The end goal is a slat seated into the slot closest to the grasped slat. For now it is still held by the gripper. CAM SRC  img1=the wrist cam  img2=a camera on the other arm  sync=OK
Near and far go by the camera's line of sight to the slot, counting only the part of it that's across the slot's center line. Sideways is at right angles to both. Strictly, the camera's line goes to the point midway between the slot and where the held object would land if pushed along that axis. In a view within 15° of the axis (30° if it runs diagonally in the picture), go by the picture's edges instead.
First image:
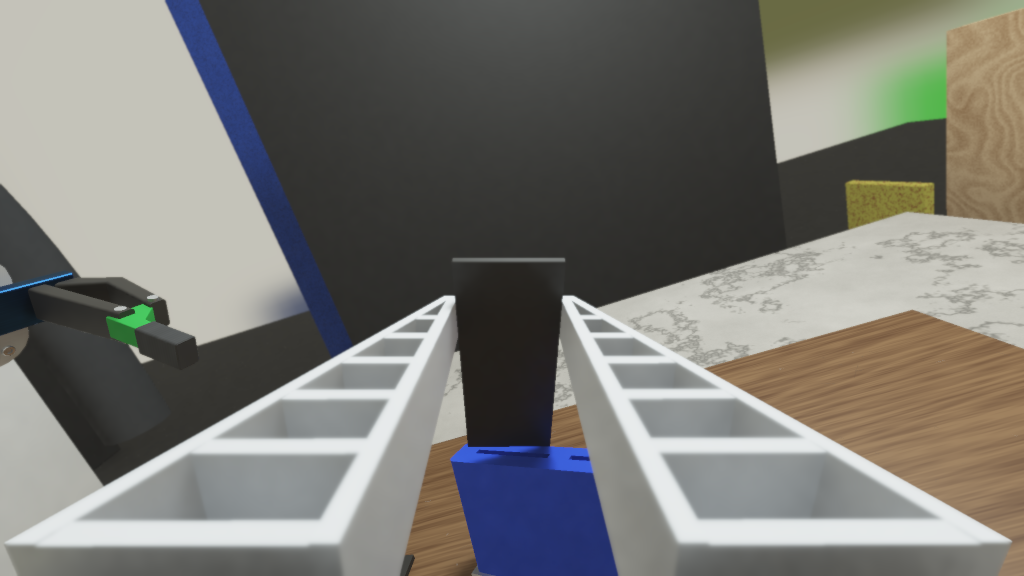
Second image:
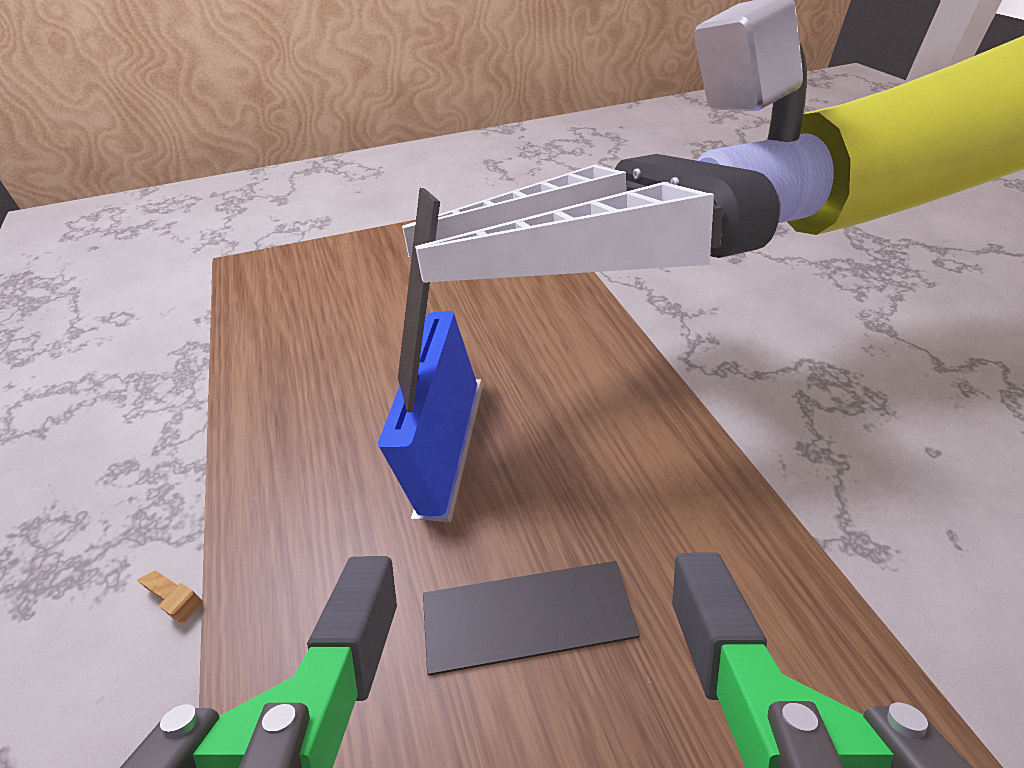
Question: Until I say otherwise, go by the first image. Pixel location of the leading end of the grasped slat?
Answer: [508, 444]
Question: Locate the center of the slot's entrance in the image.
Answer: [511, 453]
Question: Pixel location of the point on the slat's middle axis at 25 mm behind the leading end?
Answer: [508, 406]
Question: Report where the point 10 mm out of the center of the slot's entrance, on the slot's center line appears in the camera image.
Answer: [506, 432]
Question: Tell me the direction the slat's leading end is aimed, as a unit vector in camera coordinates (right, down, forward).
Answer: [0.00, 0.82, 0.58]
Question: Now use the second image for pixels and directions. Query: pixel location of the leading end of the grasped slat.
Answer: [404, 394]
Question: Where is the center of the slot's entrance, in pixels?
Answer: [407, 401]
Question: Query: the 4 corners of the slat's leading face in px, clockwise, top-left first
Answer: [397, 378], [402, 379], [412, 412], [407, 412]
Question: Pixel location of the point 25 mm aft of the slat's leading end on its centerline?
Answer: [410, 347]
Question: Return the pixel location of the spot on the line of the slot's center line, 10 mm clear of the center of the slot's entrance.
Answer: [400, 386]
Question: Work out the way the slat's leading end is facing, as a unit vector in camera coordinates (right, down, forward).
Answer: [-0.18, 0.90, 0.40]
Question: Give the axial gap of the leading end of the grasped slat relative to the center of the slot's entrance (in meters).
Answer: 0.004
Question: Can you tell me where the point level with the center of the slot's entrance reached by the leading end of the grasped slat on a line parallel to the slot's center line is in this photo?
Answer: [407, 401]
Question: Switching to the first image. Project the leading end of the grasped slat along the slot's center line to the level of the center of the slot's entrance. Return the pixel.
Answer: [511, 453]
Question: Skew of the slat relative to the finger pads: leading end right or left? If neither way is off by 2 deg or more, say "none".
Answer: none
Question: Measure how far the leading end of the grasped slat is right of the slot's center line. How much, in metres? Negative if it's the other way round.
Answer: 0.000
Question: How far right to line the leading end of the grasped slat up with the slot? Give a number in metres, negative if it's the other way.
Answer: 0.000
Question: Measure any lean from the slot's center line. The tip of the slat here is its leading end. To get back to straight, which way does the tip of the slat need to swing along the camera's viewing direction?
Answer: Toward the camera
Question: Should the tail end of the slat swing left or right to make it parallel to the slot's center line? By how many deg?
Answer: 8 deg left
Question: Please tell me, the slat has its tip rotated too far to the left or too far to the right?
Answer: Too far to the left.
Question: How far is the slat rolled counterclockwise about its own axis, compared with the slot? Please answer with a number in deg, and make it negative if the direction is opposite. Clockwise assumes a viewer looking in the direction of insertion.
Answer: +25
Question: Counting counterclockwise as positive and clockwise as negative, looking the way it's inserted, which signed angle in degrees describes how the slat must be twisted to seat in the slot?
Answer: -25°
